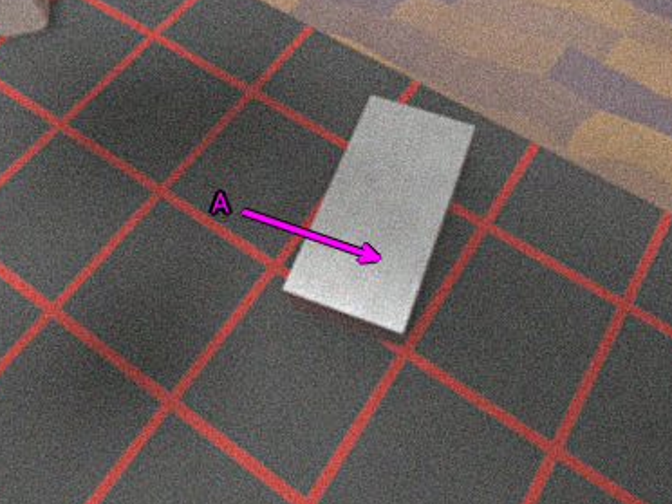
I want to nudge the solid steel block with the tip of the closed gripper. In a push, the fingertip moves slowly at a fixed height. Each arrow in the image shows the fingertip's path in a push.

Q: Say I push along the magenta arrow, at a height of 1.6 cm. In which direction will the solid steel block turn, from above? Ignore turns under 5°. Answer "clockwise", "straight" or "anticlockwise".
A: anticlockwise
